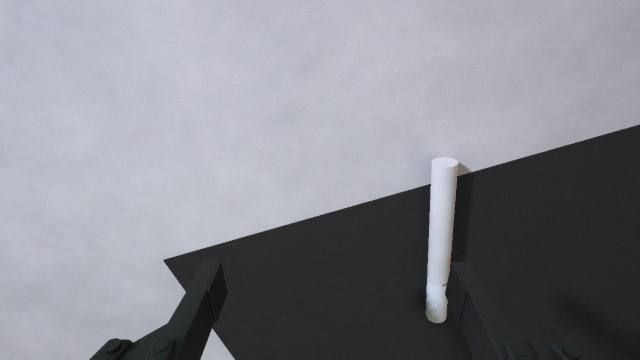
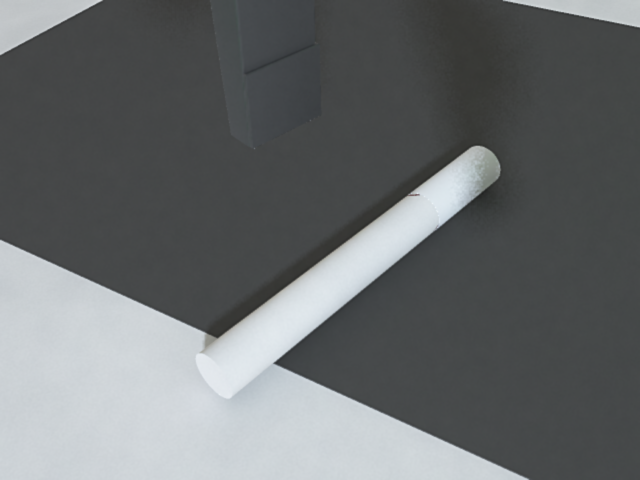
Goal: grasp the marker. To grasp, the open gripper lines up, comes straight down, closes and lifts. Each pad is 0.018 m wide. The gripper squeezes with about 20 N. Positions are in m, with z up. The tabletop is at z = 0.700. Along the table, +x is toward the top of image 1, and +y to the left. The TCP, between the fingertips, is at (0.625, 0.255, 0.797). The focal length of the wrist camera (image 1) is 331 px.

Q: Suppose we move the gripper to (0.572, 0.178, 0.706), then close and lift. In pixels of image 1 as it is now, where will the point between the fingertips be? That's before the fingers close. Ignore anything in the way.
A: (435, 245)

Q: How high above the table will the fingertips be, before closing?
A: 0.006 m

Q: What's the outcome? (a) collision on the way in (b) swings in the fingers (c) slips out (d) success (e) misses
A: d
